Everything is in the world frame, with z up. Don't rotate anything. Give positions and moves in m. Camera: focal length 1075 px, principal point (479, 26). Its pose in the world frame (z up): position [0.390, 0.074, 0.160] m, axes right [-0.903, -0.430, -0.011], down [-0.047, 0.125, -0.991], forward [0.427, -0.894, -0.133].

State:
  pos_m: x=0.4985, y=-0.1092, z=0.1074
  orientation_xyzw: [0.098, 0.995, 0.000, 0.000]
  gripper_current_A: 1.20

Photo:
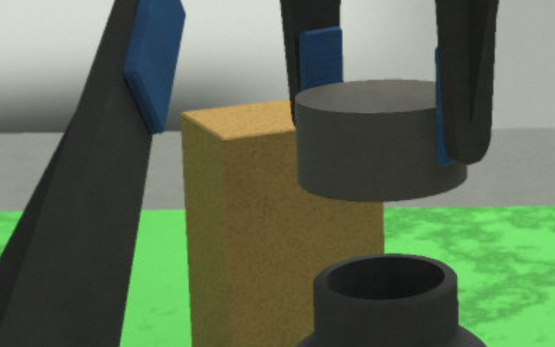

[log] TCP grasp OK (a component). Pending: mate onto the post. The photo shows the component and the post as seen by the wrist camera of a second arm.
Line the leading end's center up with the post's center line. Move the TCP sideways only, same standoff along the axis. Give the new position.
x=0.4985, y=-0.1092, z=0.1074
